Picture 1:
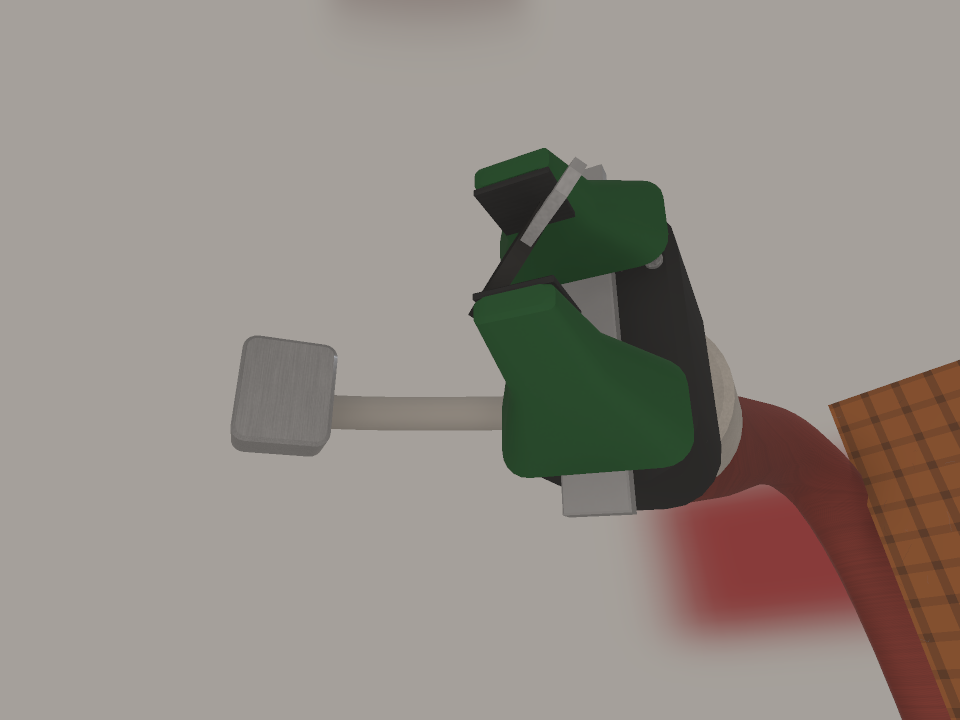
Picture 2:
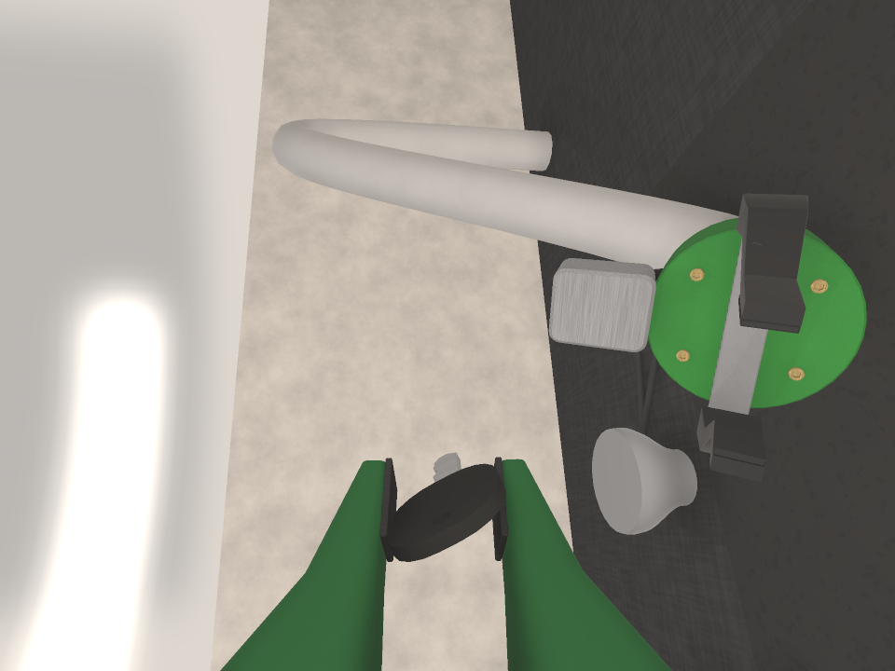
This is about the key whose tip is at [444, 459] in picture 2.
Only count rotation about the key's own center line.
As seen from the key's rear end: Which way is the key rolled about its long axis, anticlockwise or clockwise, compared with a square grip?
anticlockwise
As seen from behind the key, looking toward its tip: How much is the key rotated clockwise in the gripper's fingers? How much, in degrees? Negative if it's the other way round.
-28
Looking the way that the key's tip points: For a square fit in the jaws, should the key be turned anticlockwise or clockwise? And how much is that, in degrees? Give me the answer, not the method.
28° clockwise
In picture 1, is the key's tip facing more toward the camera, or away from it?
toward
